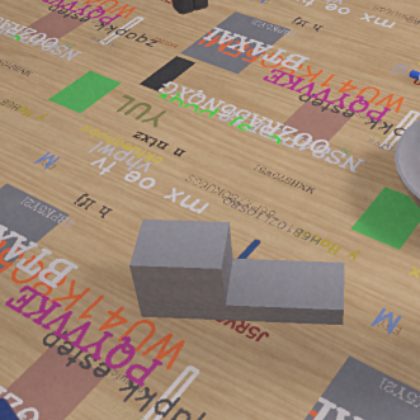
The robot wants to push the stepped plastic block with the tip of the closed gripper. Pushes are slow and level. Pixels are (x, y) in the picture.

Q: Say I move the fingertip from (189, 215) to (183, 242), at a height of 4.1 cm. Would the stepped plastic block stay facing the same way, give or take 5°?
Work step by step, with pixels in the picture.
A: In the picture, it goes mostly down.
The center of mass is at (214, 276). Projected to the push's height, it's at (212, 257).
The push's line passes left of the center of mass.
Pushing down, left of the center of mass, turns it counterclockwise.
Answer: No
